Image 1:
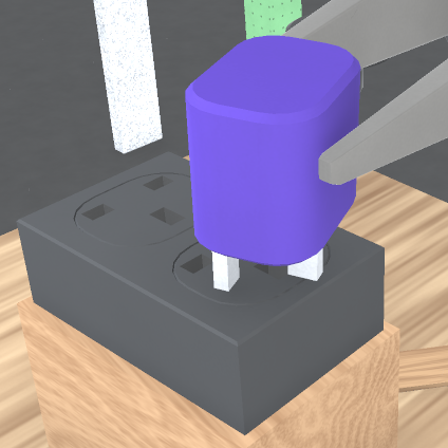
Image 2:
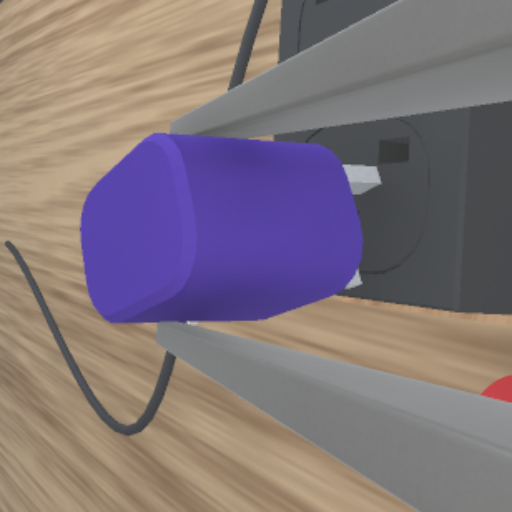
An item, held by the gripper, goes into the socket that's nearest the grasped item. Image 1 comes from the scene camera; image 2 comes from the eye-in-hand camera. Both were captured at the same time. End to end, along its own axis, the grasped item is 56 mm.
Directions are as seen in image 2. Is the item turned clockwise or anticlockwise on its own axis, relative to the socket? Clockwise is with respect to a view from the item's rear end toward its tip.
anticlockwise
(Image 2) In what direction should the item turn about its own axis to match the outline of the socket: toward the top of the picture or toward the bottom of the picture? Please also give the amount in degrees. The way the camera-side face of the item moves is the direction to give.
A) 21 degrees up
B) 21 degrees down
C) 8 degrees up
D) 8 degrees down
B
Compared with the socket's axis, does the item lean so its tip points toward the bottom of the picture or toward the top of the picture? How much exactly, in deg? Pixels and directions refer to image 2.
3 degrees up
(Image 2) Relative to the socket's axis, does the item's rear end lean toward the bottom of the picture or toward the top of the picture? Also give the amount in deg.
3 degrees down
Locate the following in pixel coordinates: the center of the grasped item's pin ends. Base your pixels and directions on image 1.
(278, 268)
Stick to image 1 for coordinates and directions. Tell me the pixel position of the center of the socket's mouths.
(252, 258)
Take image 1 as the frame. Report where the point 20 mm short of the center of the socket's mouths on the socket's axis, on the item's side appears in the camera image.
(248, 193)
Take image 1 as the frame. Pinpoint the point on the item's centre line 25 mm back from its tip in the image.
(277, 187)
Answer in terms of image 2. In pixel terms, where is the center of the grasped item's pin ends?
(343, 237)
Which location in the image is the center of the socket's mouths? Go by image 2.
(350, 195)
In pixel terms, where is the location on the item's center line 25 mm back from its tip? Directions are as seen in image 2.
(252, 235)
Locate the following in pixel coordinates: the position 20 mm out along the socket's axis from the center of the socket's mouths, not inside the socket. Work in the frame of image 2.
(278, 188)
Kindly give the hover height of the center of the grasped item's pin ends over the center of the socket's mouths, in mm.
1
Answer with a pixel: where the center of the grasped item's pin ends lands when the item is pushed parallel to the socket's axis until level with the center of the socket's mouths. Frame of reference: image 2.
(347, 238)
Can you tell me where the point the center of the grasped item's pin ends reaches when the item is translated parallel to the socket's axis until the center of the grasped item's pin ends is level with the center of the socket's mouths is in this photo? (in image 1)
(278, 271)
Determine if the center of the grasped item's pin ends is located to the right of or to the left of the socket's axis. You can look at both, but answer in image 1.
right
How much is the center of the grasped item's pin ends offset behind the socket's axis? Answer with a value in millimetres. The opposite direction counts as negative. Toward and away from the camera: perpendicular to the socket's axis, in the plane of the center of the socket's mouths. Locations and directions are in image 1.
-7
